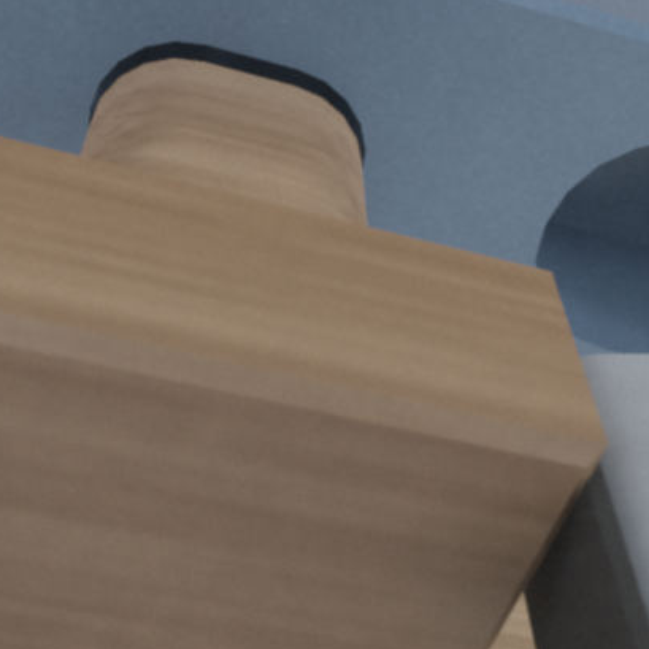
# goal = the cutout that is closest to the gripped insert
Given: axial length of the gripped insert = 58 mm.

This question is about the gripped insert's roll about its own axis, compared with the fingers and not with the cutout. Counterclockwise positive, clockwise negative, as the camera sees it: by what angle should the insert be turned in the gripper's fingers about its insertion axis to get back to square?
15°
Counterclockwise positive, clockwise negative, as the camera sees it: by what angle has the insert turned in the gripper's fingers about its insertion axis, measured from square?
-15°
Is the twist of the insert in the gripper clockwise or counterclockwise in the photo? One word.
clockwise
